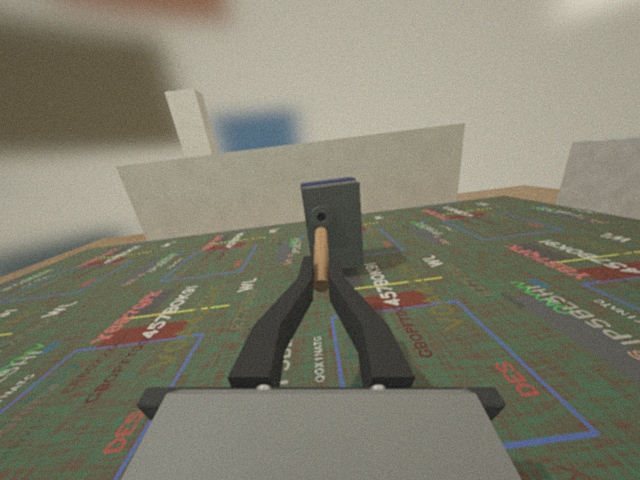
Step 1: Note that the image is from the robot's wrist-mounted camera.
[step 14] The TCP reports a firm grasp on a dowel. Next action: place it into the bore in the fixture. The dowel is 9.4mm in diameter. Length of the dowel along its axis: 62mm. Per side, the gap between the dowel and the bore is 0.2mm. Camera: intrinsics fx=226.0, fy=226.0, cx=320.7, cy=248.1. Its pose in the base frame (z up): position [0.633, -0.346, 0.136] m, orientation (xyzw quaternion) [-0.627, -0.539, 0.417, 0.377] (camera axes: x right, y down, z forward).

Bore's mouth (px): (321, 217)
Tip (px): (321, 232)
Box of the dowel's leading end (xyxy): [315, 227, 327, 237]
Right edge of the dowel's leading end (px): (327, 232)
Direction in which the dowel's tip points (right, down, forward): [0.00, -0.54, 0.84]
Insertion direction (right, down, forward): [-0.07, -0.36, 0.93]
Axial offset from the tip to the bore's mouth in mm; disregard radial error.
Hard to tell when looking along the axis: roughly 40 to 65 mm. A look from the side would help.
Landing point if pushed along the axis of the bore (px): (317, 215)
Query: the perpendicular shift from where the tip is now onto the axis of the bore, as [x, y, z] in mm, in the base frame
[0.0, 4.3, -2.9]
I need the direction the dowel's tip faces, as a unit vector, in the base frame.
[-0.98, 0.09, 0.19]
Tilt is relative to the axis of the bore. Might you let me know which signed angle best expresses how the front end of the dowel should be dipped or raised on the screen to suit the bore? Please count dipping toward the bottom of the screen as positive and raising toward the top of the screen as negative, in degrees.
+11.5°
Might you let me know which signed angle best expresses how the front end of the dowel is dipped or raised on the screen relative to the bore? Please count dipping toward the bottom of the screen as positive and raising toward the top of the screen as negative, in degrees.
-11.5°
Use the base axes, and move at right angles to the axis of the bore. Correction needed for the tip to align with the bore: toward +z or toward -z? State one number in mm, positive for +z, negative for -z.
-2.9
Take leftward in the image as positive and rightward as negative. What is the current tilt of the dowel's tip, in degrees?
-3.9°
